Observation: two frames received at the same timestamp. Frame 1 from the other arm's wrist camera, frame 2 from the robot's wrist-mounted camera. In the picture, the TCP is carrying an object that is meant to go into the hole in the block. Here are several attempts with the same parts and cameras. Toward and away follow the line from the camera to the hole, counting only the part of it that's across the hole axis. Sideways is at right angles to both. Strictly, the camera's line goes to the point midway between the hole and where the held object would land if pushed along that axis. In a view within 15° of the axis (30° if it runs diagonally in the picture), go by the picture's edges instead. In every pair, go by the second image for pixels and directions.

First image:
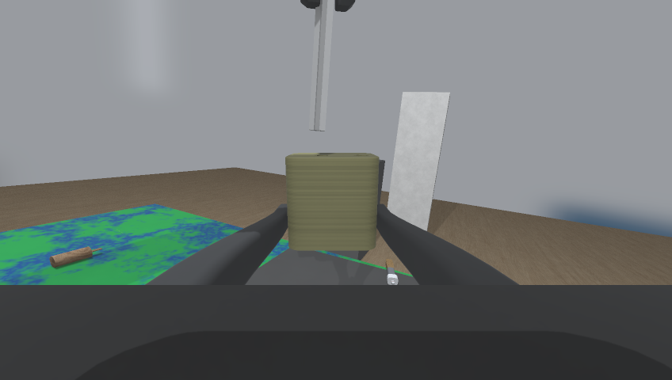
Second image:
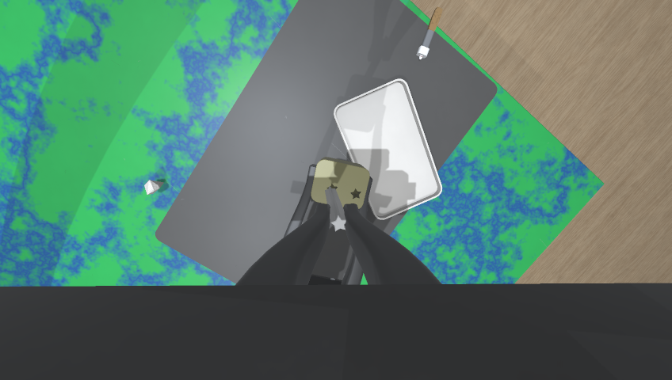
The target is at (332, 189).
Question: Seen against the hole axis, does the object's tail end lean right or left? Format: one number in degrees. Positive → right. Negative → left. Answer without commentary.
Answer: 4
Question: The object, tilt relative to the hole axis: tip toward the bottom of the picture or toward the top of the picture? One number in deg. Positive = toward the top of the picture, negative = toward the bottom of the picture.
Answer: 1
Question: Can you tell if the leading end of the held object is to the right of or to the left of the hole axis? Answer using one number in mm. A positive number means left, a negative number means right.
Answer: 2
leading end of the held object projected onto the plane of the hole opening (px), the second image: (330, 188)

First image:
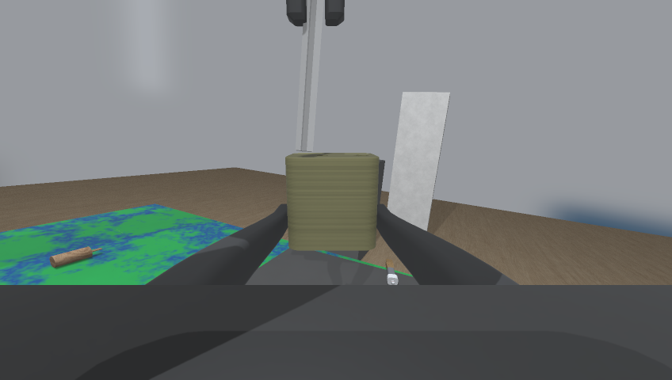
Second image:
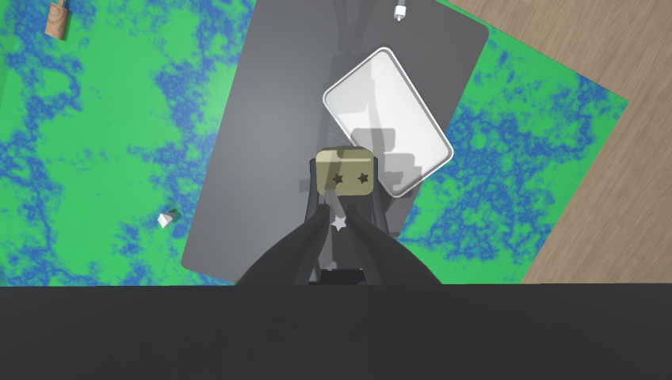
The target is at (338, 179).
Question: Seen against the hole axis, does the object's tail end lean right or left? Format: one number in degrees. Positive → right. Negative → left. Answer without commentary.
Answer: 5
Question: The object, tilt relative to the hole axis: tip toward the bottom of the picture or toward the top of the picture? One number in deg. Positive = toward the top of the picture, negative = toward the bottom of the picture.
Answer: -2
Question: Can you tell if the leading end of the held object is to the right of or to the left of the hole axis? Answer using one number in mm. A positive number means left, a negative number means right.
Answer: 7
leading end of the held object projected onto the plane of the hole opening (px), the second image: (329, 191)

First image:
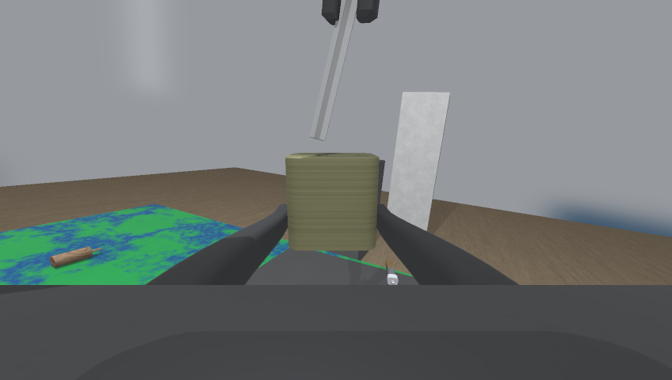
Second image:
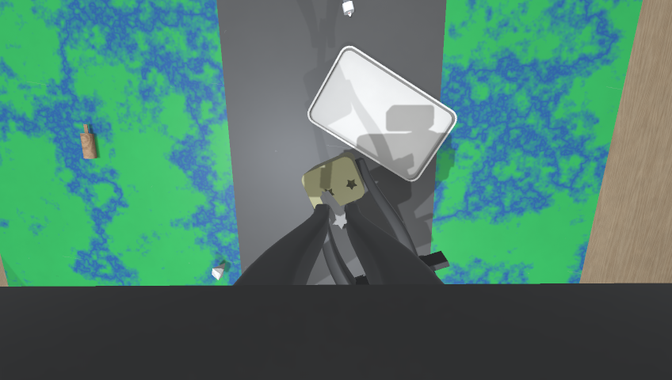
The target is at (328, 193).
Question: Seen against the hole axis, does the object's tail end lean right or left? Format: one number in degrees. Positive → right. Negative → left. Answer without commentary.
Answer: 9
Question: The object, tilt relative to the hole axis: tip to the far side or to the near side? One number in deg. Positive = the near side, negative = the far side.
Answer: -11
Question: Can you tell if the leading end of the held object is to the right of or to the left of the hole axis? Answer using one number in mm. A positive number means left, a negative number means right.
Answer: 2
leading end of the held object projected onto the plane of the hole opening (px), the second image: (326, 192)
